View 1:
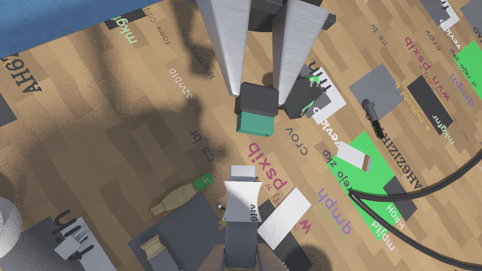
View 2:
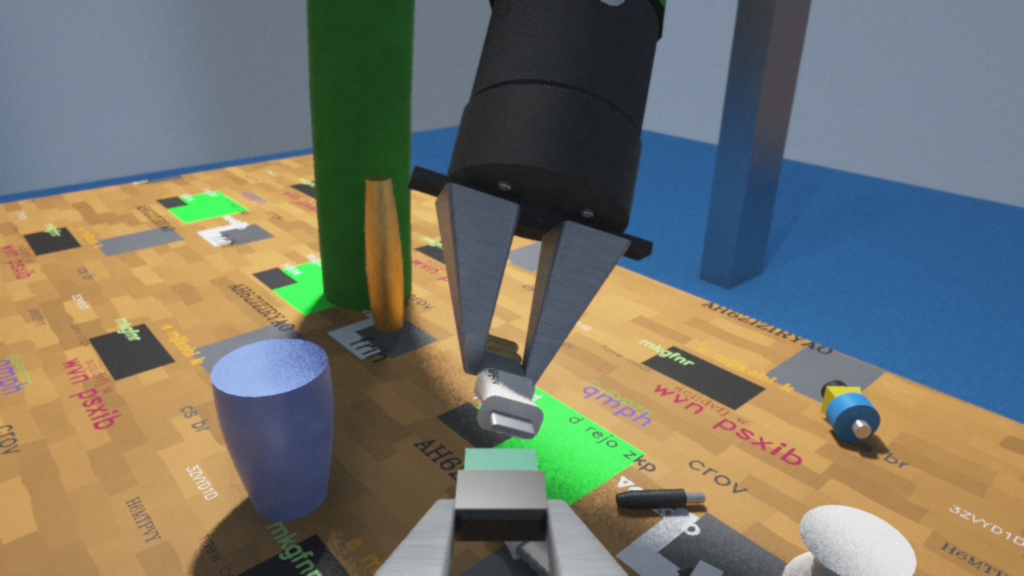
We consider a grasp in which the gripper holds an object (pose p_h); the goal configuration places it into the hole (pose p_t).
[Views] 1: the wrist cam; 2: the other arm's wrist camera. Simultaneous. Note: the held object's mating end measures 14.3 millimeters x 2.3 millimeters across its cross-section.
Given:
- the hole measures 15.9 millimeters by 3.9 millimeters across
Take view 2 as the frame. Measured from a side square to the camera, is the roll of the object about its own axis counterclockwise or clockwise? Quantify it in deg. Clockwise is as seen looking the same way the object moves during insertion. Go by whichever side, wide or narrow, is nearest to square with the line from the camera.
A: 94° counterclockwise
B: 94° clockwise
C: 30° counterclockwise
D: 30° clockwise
C
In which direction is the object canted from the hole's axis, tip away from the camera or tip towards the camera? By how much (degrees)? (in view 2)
Towards, 6°
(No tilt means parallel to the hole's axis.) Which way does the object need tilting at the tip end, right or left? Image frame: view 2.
Left
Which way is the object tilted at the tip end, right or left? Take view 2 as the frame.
Right
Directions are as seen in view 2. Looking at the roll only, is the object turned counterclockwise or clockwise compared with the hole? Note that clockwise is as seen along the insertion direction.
Counterclockwise
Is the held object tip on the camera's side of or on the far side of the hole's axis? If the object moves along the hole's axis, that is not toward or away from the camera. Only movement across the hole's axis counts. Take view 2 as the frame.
Far side
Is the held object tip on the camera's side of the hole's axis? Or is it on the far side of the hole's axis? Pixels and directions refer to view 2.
Far side
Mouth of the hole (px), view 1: (254, 133)
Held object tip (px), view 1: (243, 165)
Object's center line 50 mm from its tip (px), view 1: (240, 262)
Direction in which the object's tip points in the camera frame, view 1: [0.03, -0.99, 0.15]
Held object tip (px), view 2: (513, 431)
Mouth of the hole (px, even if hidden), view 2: (500, 458)
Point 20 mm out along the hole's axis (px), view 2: (500, 417)
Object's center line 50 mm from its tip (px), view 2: (499, 364)
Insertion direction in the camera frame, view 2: [0.02, 0.40, -0.92]
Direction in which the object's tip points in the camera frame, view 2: [0.10, 0.30, -0.95]
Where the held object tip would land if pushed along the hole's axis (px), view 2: (514, 469)
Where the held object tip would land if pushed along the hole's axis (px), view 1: (245, 133)
